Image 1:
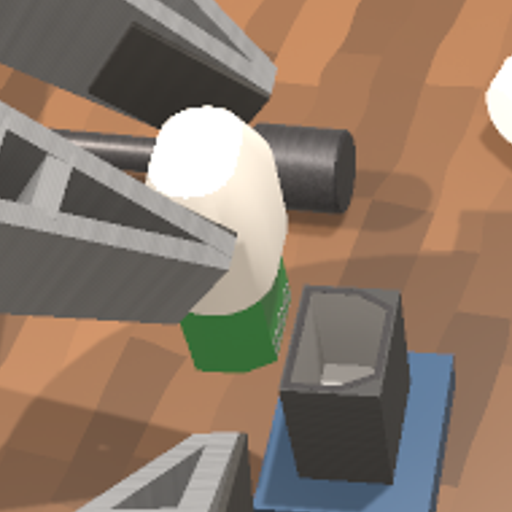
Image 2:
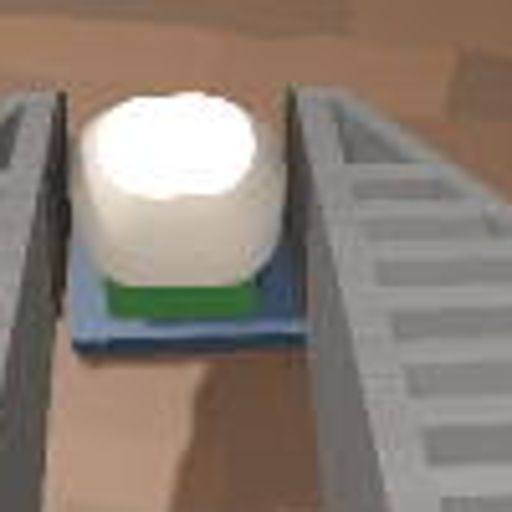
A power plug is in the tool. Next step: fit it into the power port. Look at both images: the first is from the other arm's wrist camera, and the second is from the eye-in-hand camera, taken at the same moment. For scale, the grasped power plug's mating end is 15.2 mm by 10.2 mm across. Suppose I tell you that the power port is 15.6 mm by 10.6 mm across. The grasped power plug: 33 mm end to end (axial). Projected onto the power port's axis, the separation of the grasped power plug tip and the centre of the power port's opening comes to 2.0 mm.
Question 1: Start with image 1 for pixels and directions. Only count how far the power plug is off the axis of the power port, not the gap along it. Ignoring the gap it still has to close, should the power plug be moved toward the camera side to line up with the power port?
Yes
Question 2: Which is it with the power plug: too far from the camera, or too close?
Too far from the camera, 3.5 mm.
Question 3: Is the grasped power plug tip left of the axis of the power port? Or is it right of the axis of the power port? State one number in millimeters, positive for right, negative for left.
-11.7
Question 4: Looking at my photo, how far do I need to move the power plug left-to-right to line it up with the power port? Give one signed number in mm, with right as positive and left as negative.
+11.7 mm
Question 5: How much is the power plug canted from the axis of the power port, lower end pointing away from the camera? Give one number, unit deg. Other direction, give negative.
4
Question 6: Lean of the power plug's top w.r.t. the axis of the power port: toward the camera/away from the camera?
Toward
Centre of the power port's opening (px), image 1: [340, 338]
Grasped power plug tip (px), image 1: [246, 327]
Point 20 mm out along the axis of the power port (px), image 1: [322, 231]
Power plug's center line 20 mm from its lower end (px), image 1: [217, 226]
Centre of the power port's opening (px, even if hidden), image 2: [176, 178]
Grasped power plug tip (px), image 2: [180, 274]
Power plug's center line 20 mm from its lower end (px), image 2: [178, 201]
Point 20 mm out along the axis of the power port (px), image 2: [159, 98]
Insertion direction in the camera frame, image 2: [0.10, 0.44, 0.89]
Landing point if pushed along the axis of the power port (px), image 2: [182, 280]
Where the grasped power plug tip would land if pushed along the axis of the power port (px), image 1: [249, 336]
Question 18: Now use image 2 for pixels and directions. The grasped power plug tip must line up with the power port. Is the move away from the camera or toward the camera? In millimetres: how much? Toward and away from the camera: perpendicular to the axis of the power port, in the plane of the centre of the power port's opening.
12.1 mm away
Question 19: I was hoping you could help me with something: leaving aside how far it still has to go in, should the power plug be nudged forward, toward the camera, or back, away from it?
back
